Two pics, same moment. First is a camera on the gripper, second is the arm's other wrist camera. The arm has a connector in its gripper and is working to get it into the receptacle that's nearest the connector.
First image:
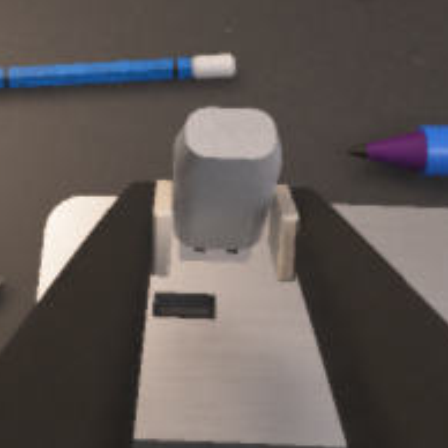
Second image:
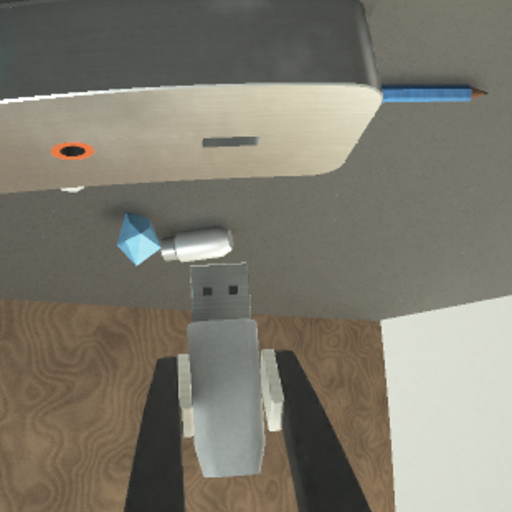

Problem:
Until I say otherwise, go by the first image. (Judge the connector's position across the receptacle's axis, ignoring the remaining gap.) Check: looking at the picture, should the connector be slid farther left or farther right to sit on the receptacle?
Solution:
Farther left

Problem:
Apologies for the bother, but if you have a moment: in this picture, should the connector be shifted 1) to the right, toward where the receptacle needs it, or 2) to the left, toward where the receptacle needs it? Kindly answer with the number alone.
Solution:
2

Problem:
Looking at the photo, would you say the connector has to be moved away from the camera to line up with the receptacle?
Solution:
No

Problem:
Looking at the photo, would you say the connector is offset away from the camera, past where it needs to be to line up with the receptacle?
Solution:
Yes
